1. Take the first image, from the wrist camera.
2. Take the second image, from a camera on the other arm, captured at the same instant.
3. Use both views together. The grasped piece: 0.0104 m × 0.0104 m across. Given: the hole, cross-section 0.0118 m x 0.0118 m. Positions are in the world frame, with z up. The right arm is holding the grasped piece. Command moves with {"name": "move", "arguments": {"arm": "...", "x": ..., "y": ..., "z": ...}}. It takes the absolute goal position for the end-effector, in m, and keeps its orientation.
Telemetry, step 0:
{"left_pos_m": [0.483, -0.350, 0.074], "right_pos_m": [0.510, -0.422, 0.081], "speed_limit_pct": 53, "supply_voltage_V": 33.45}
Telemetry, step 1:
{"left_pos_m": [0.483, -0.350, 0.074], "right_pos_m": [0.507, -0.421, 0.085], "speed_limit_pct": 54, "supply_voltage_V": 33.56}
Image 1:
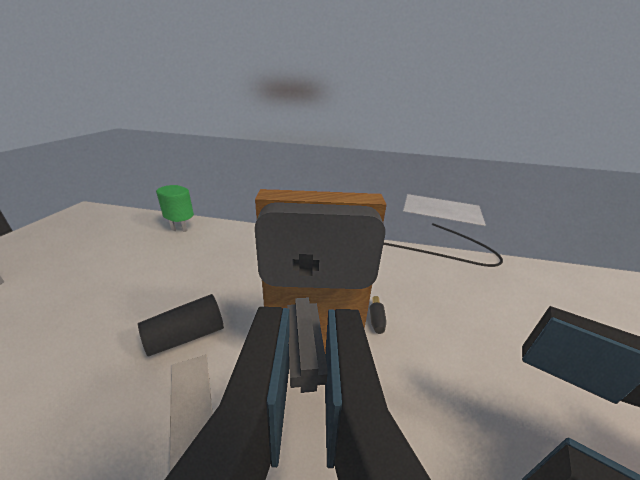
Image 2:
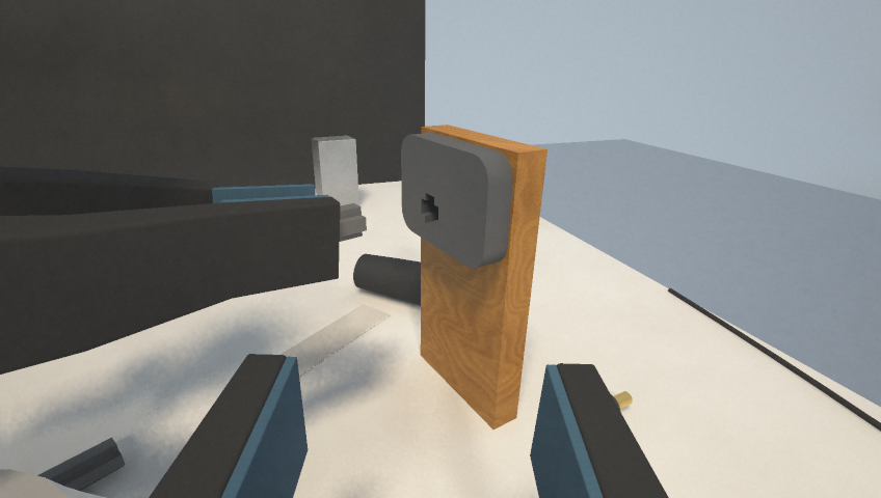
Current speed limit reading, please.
54%
